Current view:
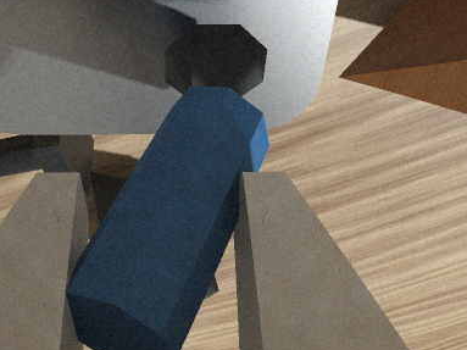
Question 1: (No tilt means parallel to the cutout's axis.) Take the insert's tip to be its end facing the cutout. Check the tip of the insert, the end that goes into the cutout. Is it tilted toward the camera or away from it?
Away from it

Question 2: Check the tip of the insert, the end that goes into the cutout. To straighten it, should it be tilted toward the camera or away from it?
Toward the camera

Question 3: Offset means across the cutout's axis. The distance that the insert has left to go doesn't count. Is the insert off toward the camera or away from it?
away

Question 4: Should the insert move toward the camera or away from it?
toward

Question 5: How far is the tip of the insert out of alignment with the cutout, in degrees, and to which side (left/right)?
22.9 degrees, right

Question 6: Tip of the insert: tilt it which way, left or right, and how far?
22.9° to the left
